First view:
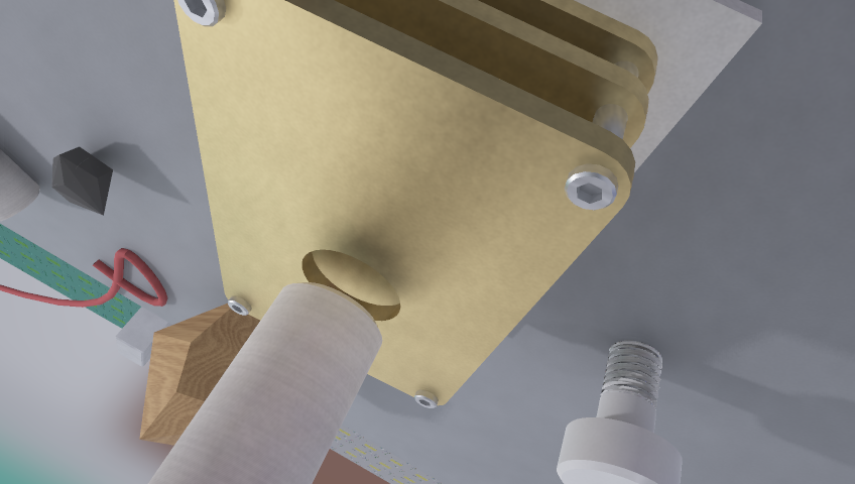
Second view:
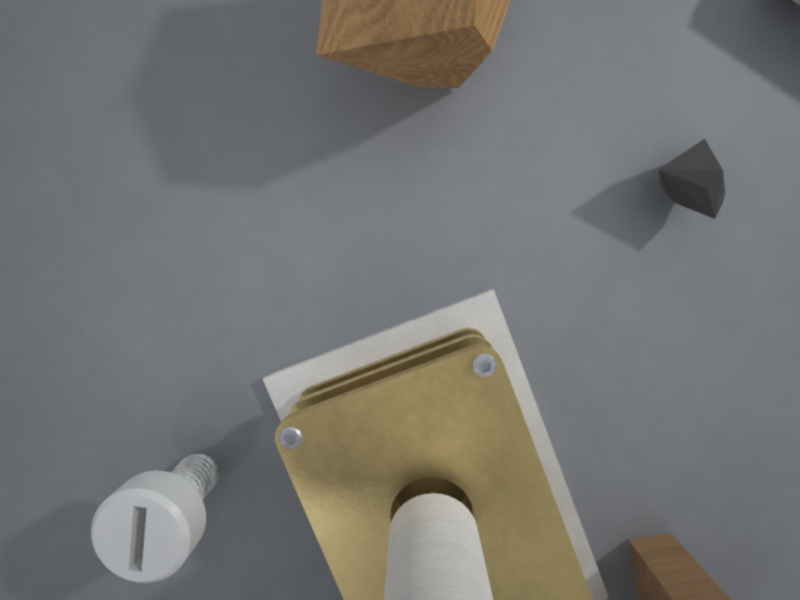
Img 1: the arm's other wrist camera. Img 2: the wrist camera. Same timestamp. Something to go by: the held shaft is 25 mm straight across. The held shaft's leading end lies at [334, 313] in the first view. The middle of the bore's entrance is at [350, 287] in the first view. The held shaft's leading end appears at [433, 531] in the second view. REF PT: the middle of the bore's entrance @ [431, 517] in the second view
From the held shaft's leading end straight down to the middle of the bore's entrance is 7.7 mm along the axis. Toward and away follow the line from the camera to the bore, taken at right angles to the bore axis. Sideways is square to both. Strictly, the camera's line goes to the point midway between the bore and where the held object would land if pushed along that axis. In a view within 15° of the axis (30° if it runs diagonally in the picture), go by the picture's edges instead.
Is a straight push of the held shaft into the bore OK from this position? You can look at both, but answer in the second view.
Yes. It's lined up and straight, so guide it straight in.
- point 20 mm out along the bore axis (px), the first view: [306, 360]
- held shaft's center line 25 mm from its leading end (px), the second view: [437, 592]
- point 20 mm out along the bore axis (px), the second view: [435, 558]
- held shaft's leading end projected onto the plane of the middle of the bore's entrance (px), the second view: [432, 517]
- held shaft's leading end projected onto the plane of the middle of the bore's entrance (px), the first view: [350, 287]
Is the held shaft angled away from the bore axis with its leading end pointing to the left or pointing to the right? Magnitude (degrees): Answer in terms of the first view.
0°
